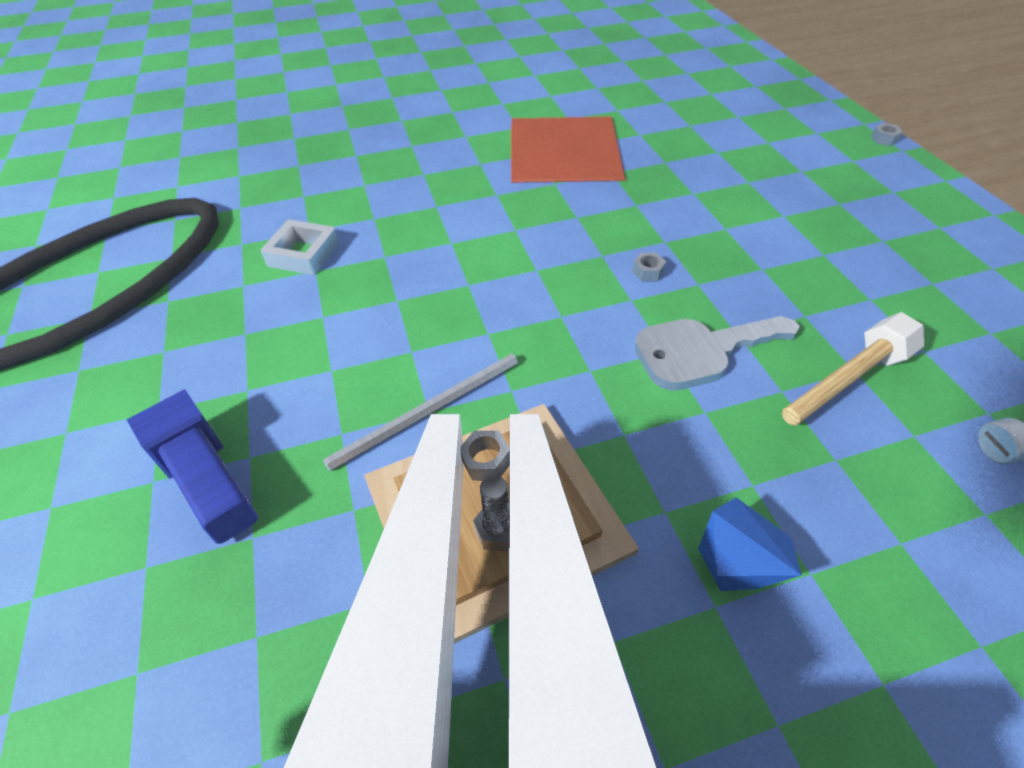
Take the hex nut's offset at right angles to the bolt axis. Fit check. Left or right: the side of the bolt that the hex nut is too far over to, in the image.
Left

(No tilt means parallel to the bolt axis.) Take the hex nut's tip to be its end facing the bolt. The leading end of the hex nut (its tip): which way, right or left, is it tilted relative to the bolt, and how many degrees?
Right, 5°

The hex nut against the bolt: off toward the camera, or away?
away
